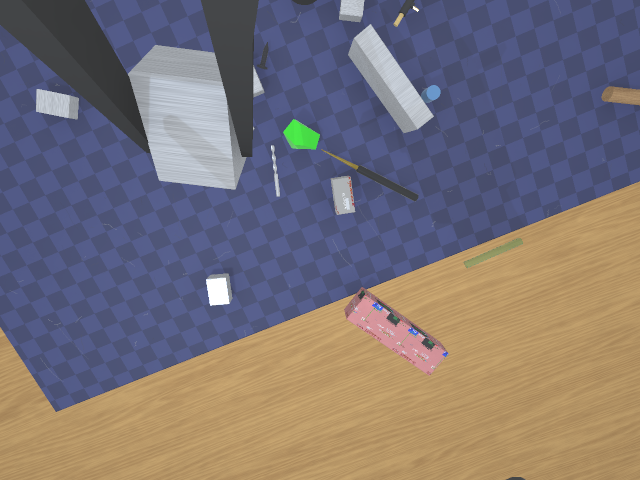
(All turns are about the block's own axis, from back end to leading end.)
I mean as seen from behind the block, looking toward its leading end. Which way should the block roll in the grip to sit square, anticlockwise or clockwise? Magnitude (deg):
anticlockwise, 8°
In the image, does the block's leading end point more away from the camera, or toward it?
away
